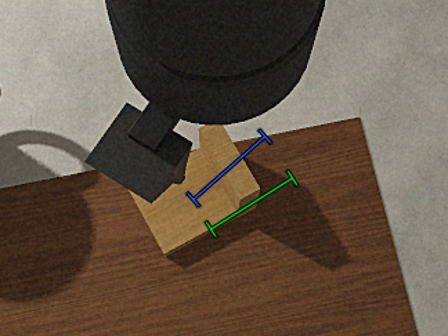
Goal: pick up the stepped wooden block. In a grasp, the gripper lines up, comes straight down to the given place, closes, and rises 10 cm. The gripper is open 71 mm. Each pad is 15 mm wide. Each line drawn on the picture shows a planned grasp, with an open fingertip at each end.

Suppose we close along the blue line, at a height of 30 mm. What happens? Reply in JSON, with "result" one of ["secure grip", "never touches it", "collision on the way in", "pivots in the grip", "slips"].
{"result": "secure grip"}
